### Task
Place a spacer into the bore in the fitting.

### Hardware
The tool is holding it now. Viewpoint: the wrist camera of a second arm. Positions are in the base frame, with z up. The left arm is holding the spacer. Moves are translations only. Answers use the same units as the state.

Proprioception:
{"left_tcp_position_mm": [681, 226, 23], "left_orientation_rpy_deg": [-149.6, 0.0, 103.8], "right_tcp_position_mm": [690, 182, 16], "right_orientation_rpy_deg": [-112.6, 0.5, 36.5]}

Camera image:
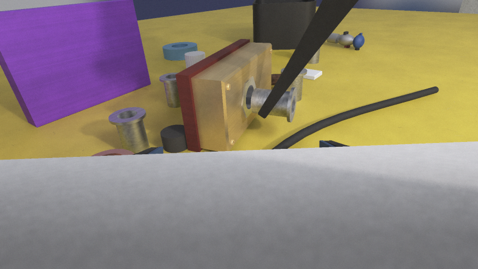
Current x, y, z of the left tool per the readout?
[681, 226, 23]

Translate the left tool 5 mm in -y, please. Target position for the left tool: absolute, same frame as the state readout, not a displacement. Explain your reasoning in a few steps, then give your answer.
Now at [681, 226, 23]
Move by [0, -5, 0]
x: 681 + 0 = 681
y: 226 - 5 = 221
z: 23 + 0 = 23
Answer: [681, 221, 23]
